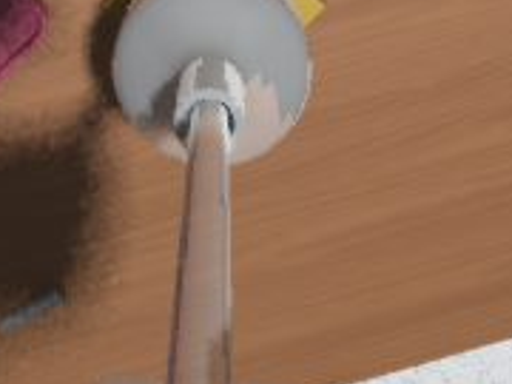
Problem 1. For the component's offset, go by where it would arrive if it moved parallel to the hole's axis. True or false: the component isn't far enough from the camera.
True

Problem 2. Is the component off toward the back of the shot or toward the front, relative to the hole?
Toward the front

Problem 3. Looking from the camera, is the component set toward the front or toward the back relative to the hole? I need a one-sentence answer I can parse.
It is set toward the front.
